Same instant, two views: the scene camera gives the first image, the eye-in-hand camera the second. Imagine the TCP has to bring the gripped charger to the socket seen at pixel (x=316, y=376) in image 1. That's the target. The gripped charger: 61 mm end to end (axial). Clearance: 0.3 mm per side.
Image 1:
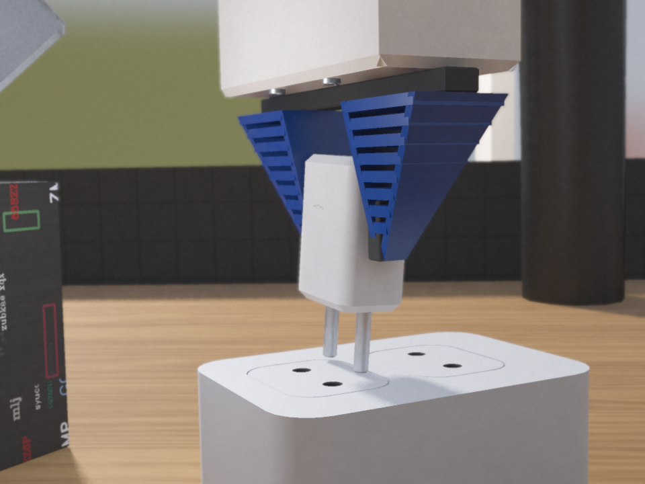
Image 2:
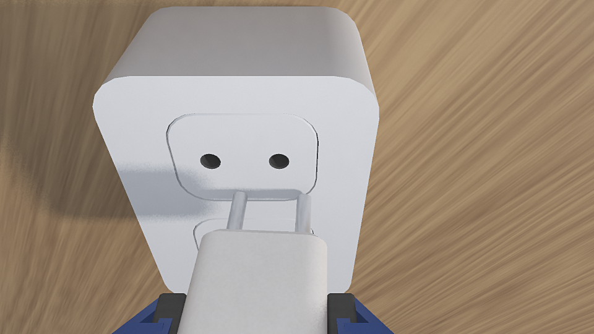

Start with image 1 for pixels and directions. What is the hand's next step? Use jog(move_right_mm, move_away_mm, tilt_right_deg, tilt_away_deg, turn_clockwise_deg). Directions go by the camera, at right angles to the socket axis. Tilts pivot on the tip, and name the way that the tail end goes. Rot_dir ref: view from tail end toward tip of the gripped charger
jog(-8.2, -12.5, -4, 1, 0)
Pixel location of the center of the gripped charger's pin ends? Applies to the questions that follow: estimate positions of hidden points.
(344, 363)
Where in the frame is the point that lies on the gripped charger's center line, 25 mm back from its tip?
(349, 280)
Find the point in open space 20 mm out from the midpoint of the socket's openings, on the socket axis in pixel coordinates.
(315, 307)
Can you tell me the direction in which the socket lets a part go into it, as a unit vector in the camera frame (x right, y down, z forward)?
[0.02, 1.00, 0.09]
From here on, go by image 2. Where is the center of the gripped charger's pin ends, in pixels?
(272, 196)
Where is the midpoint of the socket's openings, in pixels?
(244, 161)
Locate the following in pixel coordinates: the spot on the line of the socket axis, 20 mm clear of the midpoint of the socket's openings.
(236, 217)
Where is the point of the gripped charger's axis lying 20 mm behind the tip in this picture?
(265, 254)
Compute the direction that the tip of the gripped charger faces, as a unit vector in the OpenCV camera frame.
[0.05, -0.72, 0.69]
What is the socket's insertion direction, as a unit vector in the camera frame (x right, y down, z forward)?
[0.00, -0.68, 0.74]
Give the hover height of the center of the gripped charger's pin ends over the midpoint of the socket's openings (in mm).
1
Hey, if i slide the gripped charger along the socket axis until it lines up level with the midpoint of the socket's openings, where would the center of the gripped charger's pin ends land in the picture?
(272, 194)
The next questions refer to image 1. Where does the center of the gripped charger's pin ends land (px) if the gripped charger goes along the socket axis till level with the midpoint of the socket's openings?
(344, 366)
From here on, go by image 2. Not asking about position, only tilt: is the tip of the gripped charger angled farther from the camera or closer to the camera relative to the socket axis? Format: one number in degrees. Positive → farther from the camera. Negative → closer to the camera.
-4
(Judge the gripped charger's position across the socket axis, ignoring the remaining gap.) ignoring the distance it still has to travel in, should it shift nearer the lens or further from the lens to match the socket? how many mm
nearer the lens, 12 mm
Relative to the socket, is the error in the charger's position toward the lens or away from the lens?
Away from the lens
